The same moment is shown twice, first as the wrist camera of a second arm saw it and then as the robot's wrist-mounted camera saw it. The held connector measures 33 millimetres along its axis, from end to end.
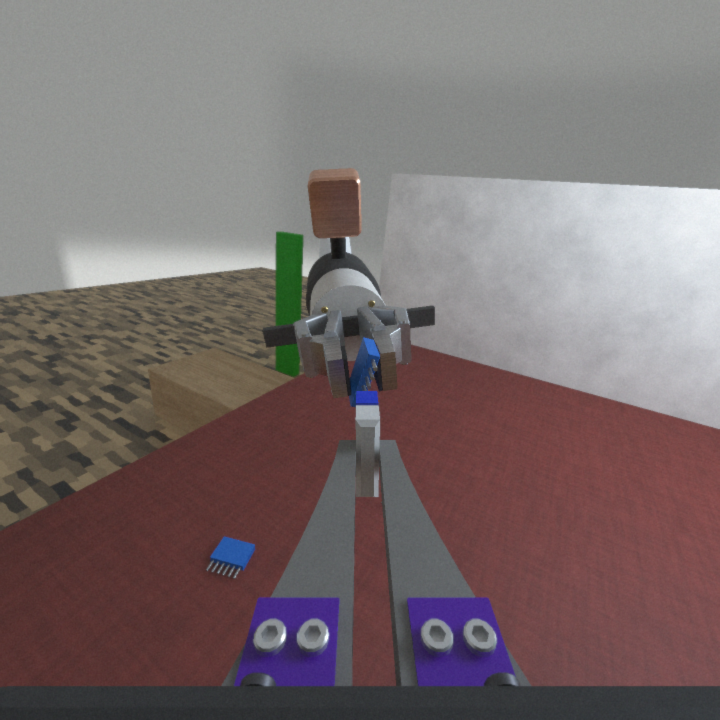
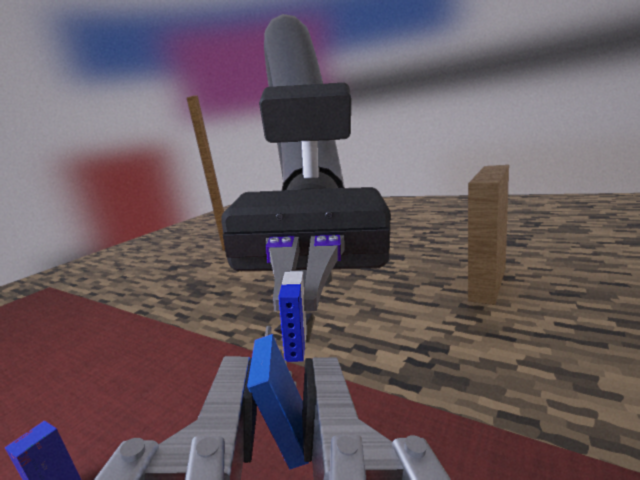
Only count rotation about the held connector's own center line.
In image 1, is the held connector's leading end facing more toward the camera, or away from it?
toward
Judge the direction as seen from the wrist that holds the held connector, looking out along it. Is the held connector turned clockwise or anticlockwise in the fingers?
anticlockwise
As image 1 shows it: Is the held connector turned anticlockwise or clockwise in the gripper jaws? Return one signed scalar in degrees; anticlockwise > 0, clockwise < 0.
-23
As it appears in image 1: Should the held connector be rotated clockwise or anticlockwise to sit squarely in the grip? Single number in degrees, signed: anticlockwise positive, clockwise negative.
23
